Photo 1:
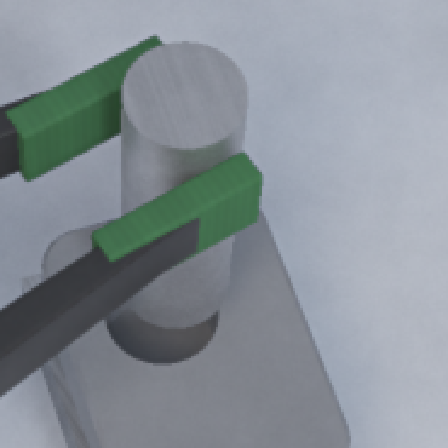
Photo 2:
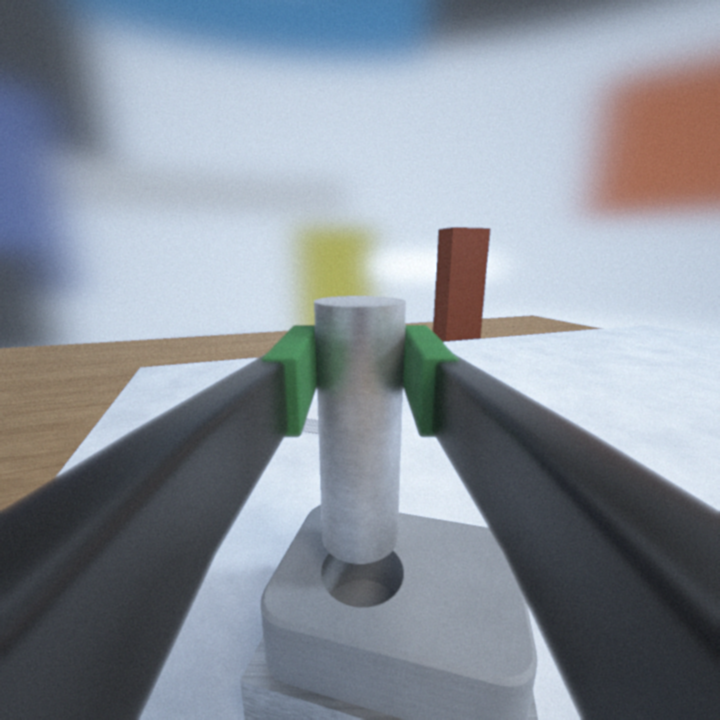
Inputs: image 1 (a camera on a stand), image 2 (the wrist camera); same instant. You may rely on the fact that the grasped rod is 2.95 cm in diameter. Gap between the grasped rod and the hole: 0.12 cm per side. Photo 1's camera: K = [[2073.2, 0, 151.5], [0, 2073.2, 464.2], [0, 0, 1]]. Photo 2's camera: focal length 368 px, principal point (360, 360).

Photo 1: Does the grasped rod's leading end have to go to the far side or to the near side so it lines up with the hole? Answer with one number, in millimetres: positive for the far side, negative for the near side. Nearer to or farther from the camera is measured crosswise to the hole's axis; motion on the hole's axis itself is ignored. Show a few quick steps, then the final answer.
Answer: Photo 1: tip at (174, 280), hole at (161, 312)
Photo 2: tip at (360, 533), hole at (362, 569)
Let g be the gap along the axis, d the offset away from photo 1's camera, and s the offset to the right in photo 1
s ≈ 3.0 mm
In photo 1 it looks 9.0 mm out along the axis: 0.47 g + 0.89 d = 9.0
In photo 2 it looks 12.3 mm out along the axis: 0.7 g + 0.41 d + 0.59 s = 12.3
Solving: g = 13.2 mm, d = 3.1 mm
Answer: -3.1

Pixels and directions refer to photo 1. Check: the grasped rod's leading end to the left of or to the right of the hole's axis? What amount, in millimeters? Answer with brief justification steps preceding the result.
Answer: Tip at (174, 280), hole at (161, 312)
Gap along the axis ≈ 13.0 mm
Pushed straight in, it lands at (173, 302)
Its miss has a component of 10.9 px right
Scale that way ≈ 3.6 px/mm
Offset = 10.9 / 3.6 = 3.0 mm
Answer: Right, 3.0 mm

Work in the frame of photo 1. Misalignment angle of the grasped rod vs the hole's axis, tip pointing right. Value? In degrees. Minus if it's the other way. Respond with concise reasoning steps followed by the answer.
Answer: Tip at (174, 280)
50 mm back along its center line: (180, 184)
If it were straight, that would be at (180, 184)
The difference has a component of 0.1 px left
At about 4.0 px/mm, that's 0.1 / 4.0 = 0.0 mm
Its tail end leans asin(0.0 / 50) = 0° that way
Answer: 0

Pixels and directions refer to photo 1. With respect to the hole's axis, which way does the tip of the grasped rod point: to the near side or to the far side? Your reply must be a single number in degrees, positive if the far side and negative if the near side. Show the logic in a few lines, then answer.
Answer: Tip at (174, 280)
50 mm back along its center line: (180, 184)
If it were straight, that would be at (180, 184)
The difference has a component of 0.1 px to the far side
At about 3.45 px/mm, that's 0.1 / 3.45 = 0.0 mm
Its tail end leans asin(0.0 / 50) = 0° that way
Answer: 0
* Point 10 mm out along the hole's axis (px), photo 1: (162, 295)
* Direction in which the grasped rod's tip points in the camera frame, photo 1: [-0.02, 0.40, 0.92]
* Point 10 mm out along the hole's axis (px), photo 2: (362, 548)
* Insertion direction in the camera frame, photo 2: [0.00, 0.96, 0.27]
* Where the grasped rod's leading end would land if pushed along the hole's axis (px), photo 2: (360, 560)

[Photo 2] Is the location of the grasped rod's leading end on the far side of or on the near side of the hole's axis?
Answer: Far side

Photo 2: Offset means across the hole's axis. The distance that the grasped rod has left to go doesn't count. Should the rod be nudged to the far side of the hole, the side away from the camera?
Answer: No
